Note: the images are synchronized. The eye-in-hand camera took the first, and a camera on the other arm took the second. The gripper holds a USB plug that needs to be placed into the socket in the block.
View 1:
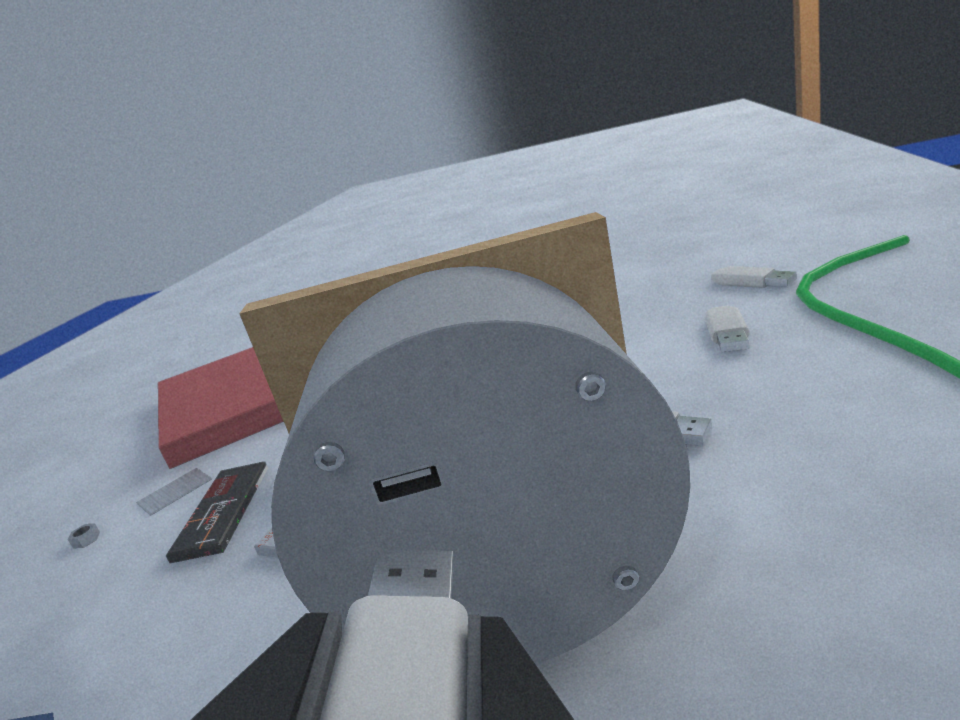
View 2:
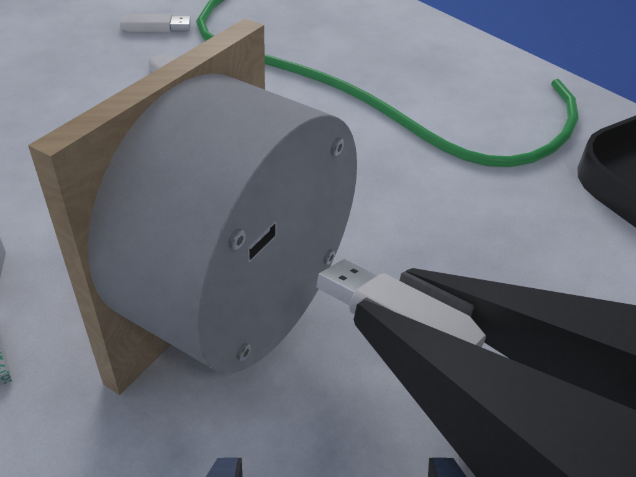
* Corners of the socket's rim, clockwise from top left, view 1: (372, 481), (435, 464), (441, 485), (379, 502)

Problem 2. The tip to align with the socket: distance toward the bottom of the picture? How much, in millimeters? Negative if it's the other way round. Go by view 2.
0.3

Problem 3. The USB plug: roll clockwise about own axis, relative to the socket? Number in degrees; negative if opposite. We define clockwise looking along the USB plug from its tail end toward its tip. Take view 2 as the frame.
15

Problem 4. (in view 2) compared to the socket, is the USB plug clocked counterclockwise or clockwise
clockwise
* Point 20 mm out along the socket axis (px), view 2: (323, 270)
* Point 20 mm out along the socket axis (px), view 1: (408, 553)
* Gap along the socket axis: 21.5 mm
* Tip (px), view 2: (329, 272)
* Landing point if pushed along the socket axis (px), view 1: (413, 485)
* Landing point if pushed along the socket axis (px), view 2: (264, 241)
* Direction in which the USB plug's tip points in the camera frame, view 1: [-0.01, -0.33, 0.94]
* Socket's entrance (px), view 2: (262, 241)
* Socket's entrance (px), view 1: (407, 483)
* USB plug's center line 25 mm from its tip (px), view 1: (397, 692)
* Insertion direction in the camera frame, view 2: [-0.84, -0.39, 0.37]
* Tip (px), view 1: (416, 560)
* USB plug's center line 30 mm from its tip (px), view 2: (426, 323)

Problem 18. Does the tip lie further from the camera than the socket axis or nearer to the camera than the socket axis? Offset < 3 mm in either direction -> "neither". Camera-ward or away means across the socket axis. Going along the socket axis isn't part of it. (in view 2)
neither

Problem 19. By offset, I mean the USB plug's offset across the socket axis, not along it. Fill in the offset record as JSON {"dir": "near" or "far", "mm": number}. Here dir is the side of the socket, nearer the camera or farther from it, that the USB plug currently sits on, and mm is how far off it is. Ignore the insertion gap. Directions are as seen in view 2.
{"dir": "far", "mm": 1.1}

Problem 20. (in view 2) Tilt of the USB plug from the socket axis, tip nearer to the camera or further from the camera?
Further

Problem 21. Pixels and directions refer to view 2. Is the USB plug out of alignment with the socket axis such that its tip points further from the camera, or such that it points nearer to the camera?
Further
